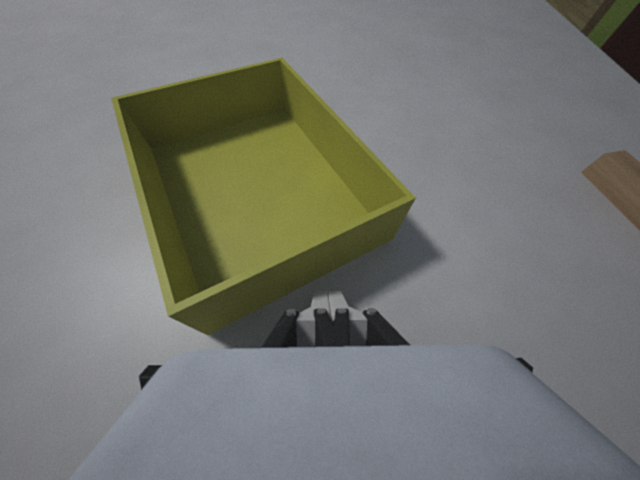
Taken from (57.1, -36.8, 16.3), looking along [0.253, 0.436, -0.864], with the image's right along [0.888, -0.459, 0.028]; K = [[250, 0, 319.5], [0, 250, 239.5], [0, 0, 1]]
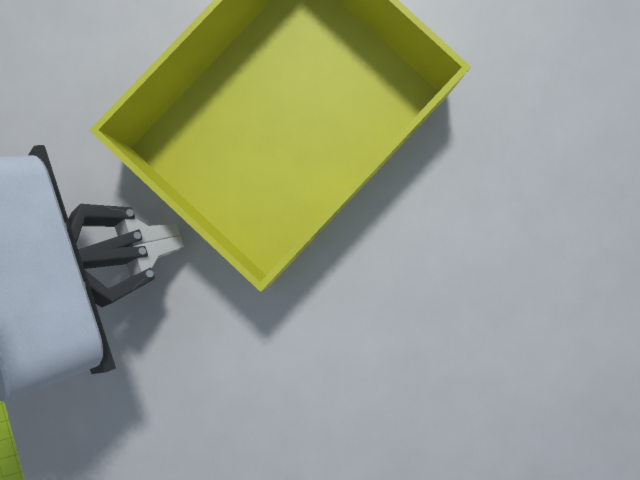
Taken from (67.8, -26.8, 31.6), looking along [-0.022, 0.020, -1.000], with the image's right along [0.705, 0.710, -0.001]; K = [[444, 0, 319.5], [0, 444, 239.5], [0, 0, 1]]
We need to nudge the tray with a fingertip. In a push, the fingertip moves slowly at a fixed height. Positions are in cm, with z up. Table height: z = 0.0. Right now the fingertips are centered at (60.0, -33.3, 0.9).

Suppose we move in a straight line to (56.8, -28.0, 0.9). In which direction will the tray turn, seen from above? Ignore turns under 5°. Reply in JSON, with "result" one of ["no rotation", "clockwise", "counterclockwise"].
{"result": "clockwise"}

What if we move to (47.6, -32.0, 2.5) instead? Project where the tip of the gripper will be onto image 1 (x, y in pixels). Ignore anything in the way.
(82, 388)

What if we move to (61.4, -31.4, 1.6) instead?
(333, 264)
